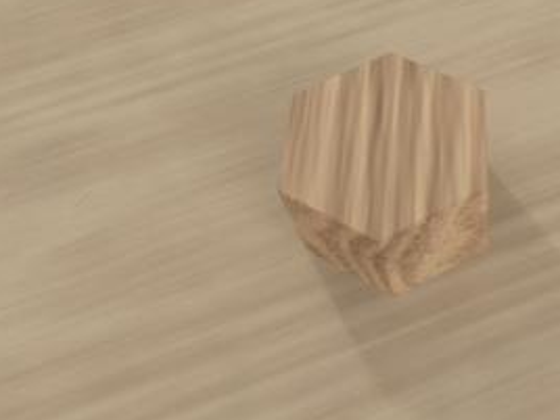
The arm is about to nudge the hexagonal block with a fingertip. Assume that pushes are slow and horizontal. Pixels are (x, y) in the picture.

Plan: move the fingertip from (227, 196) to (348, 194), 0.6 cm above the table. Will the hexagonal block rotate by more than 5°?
No.

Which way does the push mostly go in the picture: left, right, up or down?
right
